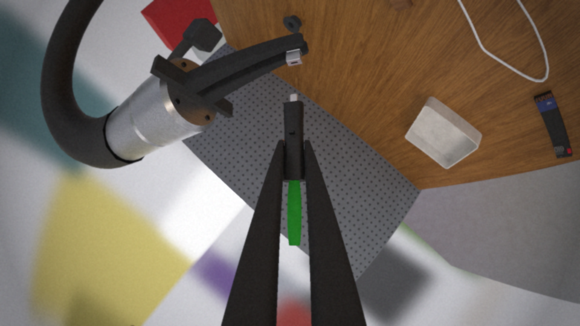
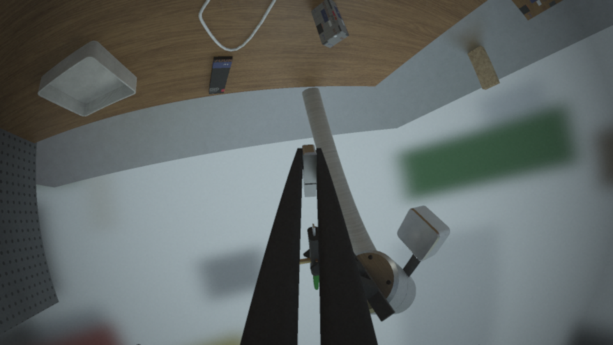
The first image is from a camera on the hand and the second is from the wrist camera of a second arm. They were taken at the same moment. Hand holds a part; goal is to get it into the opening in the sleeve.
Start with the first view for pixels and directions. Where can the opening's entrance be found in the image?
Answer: x=294, y=62

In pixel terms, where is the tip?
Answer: x=293, y=94

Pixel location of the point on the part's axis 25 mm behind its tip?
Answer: x=293, y=135

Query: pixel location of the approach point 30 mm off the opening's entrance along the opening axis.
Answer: x=294, y=103

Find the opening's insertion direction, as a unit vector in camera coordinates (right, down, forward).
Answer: [0.00, -0.97, 0.23]

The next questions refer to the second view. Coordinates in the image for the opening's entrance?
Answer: x=309, y=191

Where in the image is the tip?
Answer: x=313, y=225

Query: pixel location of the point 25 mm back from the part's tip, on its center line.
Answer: x=314, y=251

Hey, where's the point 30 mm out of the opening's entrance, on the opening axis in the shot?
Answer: x=310, y=231

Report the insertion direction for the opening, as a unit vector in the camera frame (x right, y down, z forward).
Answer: [-0.02, -0.83, -0.56]

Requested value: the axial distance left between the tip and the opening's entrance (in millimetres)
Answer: 25

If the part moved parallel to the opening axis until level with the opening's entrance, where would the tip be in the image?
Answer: x=313, y=191

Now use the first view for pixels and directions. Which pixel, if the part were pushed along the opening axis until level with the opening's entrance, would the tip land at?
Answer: x=293, y=60

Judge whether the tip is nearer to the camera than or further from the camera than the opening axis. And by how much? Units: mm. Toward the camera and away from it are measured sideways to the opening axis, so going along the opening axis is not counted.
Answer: 2 mm nearer

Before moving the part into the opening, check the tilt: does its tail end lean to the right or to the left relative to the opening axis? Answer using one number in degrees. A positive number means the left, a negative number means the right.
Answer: 0

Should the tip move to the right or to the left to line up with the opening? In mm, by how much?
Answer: 1 mm right

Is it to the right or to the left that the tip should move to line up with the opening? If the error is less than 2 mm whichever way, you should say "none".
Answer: none

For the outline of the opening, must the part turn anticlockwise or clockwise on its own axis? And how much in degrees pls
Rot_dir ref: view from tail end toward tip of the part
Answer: Unclear from this view: probably between 20° clockwise and 15° anticlockwise. I'd look again from closer, or from another side.

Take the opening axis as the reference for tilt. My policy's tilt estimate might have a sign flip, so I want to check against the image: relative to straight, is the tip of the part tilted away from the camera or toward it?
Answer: The tip is tilted away from the camera.

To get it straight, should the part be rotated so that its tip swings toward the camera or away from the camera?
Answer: Toward the camera

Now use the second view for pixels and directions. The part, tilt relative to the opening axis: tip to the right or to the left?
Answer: left

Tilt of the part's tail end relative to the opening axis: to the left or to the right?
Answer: right
